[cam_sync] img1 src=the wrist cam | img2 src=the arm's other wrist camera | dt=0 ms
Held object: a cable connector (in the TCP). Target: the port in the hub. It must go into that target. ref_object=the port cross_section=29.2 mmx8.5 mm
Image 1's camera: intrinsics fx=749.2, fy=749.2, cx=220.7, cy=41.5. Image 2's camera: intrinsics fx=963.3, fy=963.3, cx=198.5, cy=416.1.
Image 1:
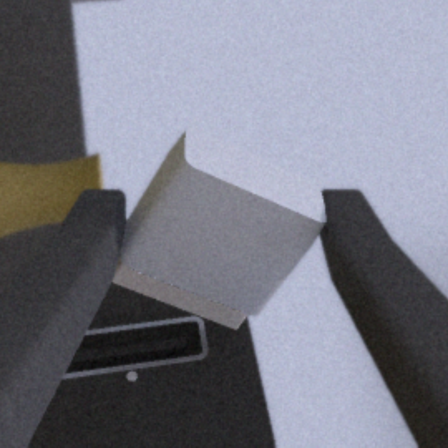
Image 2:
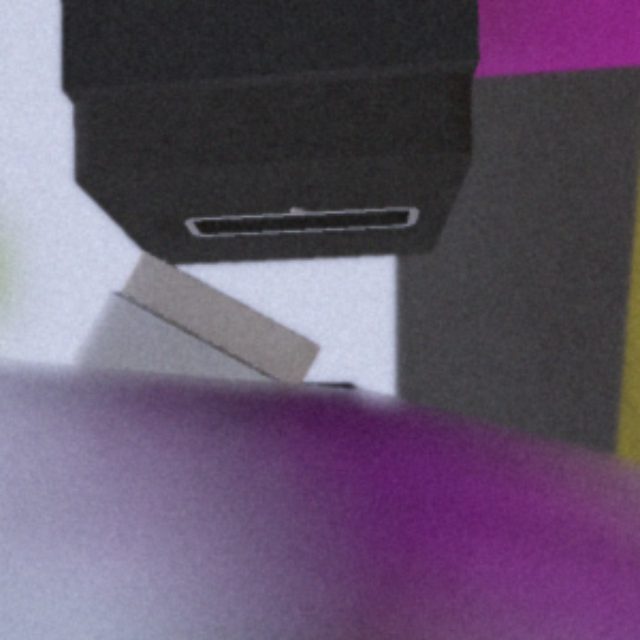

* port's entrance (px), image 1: (130, 346)
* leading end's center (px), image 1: (175, 292)
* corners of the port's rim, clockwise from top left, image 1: (58, 338), (198, 320), (203, 354), (57, 375)
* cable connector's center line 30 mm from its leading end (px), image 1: (247, 187)
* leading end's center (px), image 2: (231, 299)
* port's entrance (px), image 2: (301, 222)
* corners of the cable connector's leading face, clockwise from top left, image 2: (142, 248), (322, 346), (316, 348), (146, 255)
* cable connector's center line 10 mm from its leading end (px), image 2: (198, 361)
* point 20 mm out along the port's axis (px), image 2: (303, 366)
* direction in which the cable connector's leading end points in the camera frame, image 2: [0.48, -0.88, -0.05]
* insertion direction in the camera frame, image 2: [-0.01, -1.00, 0.04]
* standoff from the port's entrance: 9.7 mm
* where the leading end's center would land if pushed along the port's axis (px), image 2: (230, 232)
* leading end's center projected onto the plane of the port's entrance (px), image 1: (177, 324)
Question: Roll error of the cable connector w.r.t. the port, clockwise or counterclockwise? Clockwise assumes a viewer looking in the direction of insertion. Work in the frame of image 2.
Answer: clockwise
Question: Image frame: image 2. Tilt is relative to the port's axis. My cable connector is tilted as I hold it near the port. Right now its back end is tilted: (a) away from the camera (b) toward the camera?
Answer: a
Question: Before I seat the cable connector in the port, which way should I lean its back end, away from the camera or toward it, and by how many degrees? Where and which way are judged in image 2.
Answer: Toward the camera, by 3 degrees.
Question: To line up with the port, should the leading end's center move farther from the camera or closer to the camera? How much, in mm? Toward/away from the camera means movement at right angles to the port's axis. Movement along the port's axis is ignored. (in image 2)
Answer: closer, 4.7 mm
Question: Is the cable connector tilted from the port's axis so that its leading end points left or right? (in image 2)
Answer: right
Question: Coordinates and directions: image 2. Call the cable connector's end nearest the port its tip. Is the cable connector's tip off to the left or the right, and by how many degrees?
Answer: The right, 30°
